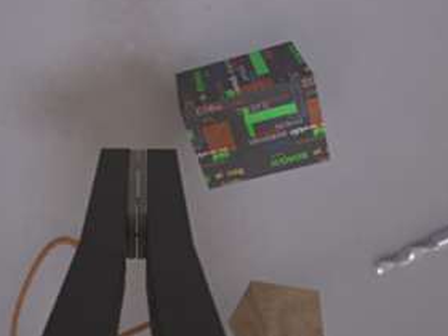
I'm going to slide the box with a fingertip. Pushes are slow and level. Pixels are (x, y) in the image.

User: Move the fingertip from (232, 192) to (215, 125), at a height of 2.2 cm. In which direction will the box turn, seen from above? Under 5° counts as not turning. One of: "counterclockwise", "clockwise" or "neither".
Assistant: clockwise
